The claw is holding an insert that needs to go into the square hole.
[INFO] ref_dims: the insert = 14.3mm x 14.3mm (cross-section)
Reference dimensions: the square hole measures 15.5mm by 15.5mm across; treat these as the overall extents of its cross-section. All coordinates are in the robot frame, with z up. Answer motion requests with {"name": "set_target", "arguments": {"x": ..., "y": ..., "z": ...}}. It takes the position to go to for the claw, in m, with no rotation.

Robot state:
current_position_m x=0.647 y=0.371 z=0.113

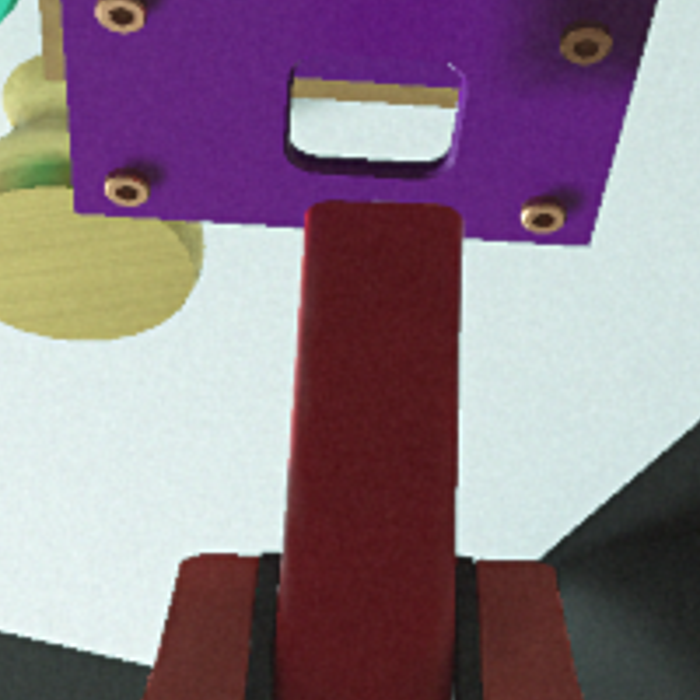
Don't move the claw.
{"name": "set_target", "arguments": {"x": 0.647, "y": 0.371, "z": 0.113}}
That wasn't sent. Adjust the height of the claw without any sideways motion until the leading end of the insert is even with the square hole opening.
{"name": "set_target", "arguments": {"x": 0.647, "y": 0.371, "z": 0.100}}
